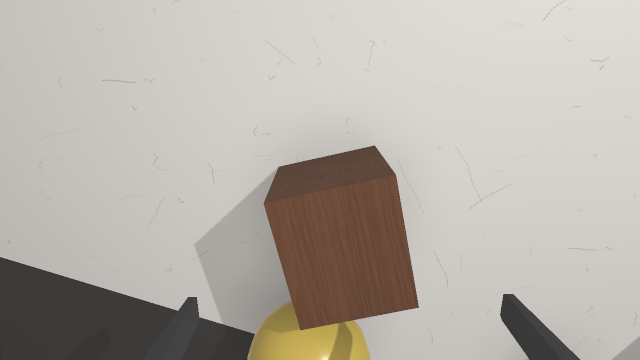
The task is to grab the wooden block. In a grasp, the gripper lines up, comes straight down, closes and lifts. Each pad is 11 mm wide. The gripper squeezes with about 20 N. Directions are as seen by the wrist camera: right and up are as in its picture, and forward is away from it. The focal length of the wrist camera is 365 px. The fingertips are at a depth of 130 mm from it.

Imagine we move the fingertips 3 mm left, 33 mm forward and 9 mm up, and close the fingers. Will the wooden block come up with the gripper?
No.

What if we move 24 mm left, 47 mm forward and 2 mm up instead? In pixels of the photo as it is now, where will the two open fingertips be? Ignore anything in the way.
(180, 270) and (402, 268)

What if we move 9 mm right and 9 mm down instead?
(222, 332) and (526, 329)

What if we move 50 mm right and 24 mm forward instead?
(335, 287) and (591, 285)

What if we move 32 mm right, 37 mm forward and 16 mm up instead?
(296, 244) and (532, 241)

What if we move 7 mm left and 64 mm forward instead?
(225, 265) and (429, 263)

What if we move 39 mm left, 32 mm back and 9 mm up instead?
(12, 315) and (416, 311)

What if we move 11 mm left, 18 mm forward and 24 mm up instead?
(184, 232) and (451, 229)
